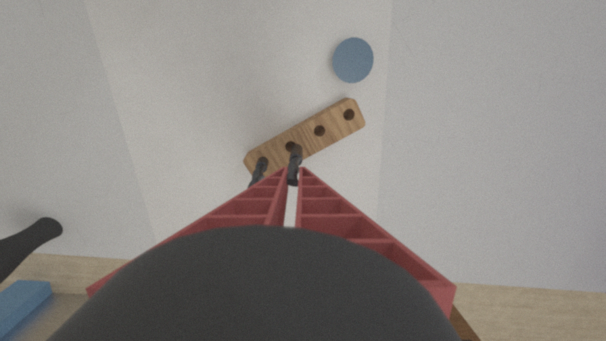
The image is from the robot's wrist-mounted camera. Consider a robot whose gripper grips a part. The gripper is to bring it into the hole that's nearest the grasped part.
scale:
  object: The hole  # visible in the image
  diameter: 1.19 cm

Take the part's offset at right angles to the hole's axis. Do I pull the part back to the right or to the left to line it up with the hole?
left
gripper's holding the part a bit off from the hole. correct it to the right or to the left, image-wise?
to the left
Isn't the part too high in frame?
No
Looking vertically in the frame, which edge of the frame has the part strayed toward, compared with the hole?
The bottom edge
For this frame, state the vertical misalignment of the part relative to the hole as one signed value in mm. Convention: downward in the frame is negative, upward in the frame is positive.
-2.1 mm
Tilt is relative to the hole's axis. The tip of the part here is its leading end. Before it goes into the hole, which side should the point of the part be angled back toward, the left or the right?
It should be angled back toward the left.
